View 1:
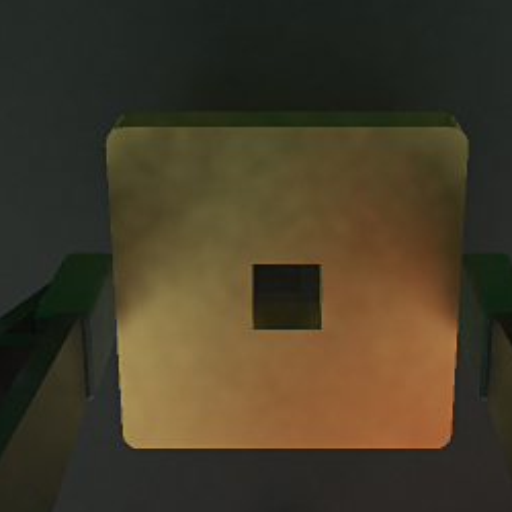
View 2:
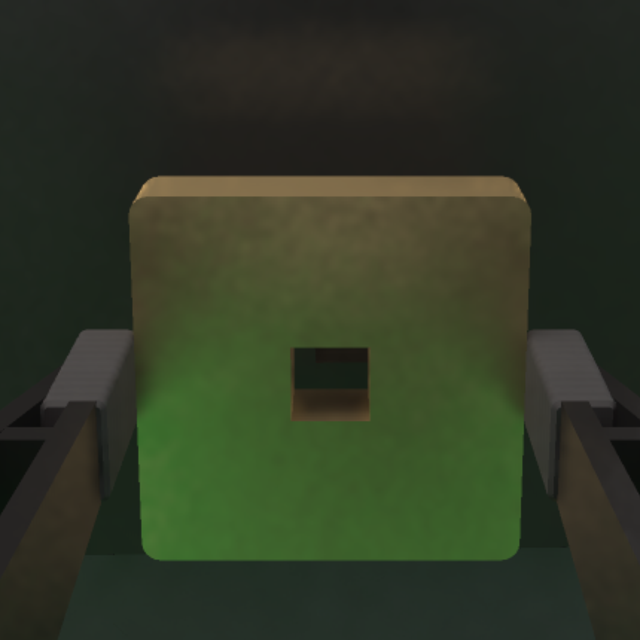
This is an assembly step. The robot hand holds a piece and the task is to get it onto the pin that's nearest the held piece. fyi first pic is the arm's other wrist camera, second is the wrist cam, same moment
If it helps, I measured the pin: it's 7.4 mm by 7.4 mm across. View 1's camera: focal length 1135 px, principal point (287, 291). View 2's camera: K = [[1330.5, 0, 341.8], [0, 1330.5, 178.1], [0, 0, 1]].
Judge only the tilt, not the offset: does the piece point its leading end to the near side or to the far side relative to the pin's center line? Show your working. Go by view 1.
If it were straight, the piece would be seen about 16° from end-on
It's seen about 20° from end-on
Its tail end leans 20 - 16 = 4° to the far side, so its leading end points to the near side
Answer: Near side
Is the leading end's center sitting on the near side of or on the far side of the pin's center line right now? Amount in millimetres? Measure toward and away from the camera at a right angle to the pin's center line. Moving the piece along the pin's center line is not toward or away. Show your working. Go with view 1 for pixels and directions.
View 1: leading end at (287, 271), pin at (274, 266)
View 2: leading end at (331, 354), pin at (345, 334)
Let g be the gap along the axis, d the offset away from view 1's camera, and s the offset to the right in view 1
s ≈ 1.8 mm
In view 1 it looks 0.5 mm out along the axis: 0.27 g + 0.96 d - 0.02 s = 0.5
In view 2 it looks 2.2 mm out along the axis: 0.42 g - 0.89 d - 0.14 s = 2.2
Solving: g = 4.4 mm, d = -0.7 mm
Answer: Near side, 0.7 mm
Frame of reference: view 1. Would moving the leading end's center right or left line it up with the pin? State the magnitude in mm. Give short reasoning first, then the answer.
Leading end at (287, 271), pin at (274, 266)
Gap along the axis ≈ 4.4 mm
Pushed straight on, it lands at (287, 263)
Its miss has a component of 12.7 px right
Scale that way ≈ 7.23 px/mm
Offset = 12.7 / 7.23 = 1.8 mm
Answer: Left, 1.8 mm
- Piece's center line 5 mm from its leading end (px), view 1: (287, 285)
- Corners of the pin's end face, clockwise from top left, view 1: (247, 240), (301, 240), (301, 292), (248, 291)
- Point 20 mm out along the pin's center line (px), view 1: (269, 310)
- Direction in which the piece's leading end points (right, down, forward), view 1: [0.00, -0.36, 0.93]
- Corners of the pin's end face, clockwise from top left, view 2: (314, 307), (375, 306), (375, 362), (315, 362)
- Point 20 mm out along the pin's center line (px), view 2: (350, 413)
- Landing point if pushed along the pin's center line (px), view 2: (330, 338)
